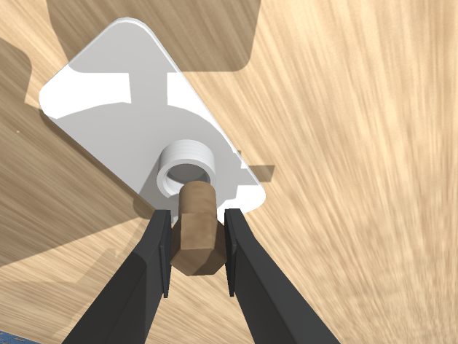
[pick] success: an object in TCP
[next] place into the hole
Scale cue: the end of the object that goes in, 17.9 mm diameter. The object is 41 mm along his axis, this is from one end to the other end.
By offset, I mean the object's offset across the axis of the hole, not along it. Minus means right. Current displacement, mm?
-5 mm
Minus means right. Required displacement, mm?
5 mm
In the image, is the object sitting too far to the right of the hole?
Yes
